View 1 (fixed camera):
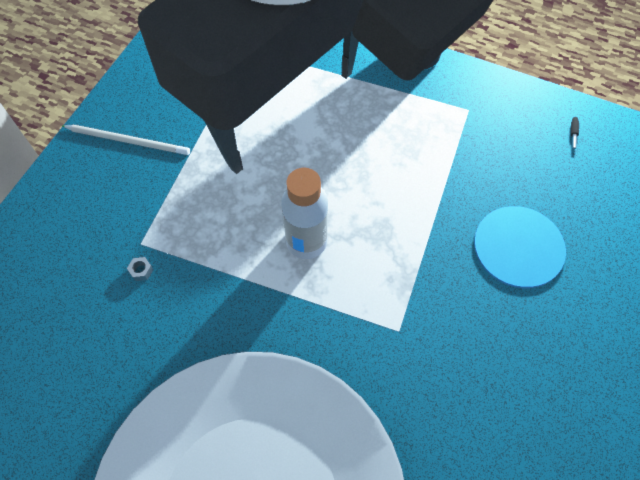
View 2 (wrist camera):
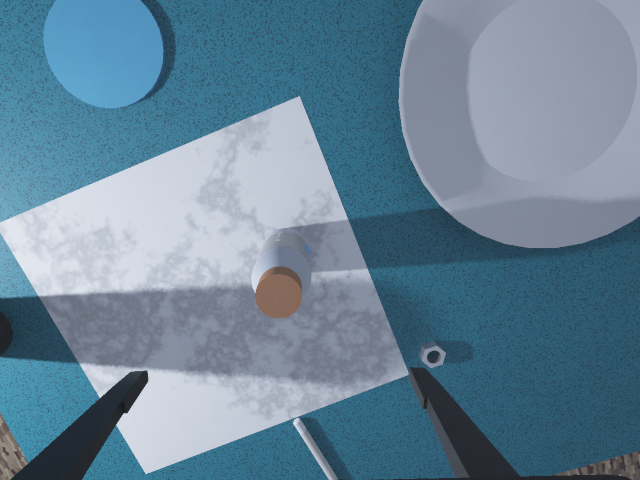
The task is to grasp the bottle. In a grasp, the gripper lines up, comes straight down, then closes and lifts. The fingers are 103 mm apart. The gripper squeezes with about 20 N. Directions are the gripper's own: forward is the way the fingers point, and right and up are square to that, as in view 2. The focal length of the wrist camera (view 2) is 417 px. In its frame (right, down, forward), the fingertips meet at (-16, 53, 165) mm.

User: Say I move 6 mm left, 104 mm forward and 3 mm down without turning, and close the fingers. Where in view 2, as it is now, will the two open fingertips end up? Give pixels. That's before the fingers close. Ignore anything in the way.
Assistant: (199, 290) and (360, 290)

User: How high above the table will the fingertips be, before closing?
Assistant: 87 mm

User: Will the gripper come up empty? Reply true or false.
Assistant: false
